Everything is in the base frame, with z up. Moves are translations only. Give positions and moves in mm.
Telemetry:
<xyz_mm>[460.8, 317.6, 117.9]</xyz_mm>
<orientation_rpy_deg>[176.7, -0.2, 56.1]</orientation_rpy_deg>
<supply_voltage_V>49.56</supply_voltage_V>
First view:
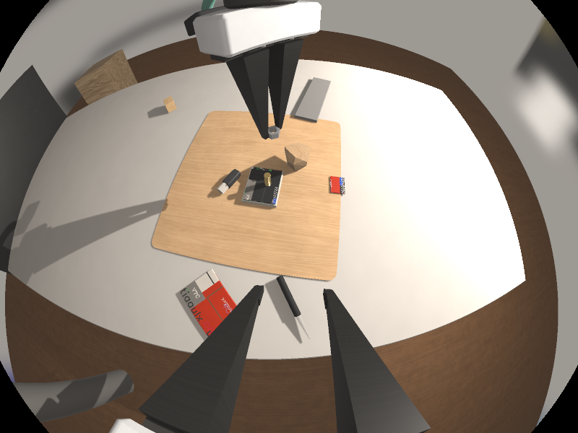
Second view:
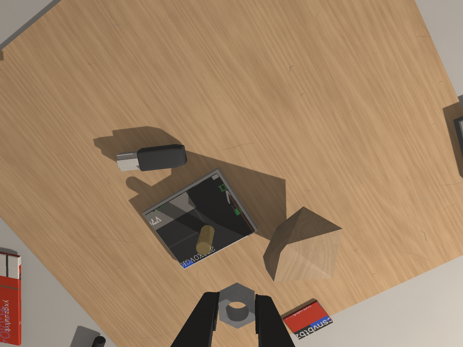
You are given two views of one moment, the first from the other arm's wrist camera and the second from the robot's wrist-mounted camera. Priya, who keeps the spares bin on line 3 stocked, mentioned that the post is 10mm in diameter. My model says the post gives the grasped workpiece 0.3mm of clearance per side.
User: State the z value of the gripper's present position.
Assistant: 117.9

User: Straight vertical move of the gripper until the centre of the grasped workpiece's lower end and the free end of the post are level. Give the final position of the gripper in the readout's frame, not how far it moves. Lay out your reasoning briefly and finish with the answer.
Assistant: Now at [460.8, 317.6, 117.9]
Move by [0.0, 0.0, -58.5]
x: 460.8 + 0.0 = 460.8
y: 317.6 + 0.0 = 317.6
z: 117.9 - 58.5 = 59.4
So: [460.8, 317.6, 59.4]

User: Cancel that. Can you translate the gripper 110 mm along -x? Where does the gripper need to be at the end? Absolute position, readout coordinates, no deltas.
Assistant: [350.8, 317.6, 117.9]
